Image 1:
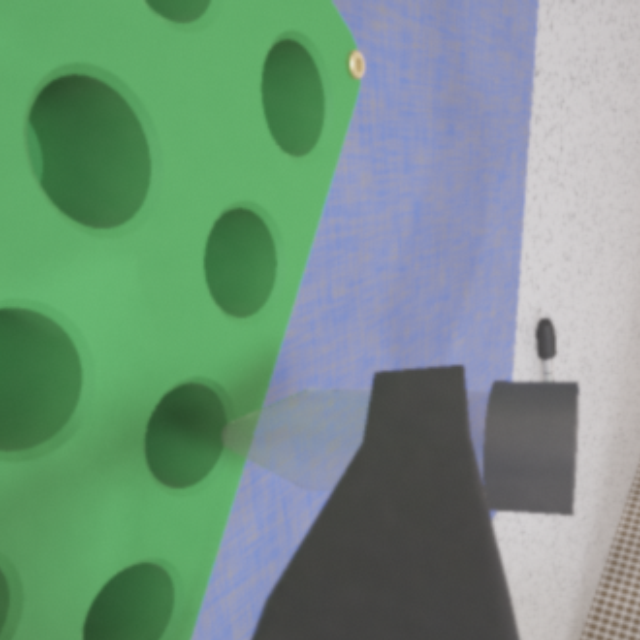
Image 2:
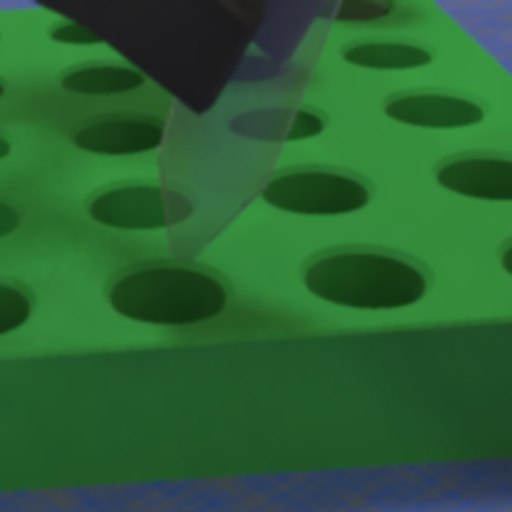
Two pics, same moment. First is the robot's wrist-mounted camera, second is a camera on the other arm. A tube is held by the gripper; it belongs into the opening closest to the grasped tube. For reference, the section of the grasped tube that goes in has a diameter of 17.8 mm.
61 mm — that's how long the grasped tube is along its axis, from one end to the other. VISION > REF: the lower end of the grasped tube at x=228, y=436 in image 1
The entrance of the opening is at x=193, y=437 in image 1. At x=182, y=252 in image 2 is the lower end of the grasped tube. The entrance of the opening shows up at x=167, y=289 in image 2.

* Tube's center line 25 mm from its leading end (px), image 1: x=359, y=441
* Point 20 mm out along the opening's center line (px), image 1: x=280, y=460
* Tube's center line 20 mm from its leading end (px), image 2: x=221, y=143
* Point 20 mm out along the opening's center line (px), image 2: x=175, y=177
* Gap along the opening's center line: 0.71 cm
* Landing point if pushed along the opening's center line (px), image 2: x=179, y=290
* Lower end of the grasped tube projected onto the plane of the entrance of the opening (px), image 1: x=199, y=428
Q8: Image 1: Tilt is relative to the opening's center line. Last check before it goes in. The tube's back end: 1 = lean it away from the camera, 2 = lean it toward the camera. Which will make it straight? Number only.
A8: 2
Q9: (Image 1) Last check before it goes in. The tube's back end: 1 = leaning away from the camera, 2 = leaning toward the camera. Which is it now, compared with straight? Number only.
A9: 1
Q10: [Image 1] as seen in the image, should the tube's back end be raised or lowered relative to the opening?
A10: it should be lowered.
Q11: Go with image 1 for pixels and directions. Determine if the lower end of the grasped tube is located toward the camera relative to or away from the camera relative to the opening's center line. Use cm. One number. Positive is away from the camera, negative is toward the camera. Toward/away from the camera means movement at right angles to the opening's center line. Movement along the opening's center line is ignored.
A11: 0.07
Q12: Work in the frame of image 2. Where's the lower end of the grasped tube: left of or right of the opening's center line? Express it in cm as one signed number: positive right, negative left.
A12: 0.20
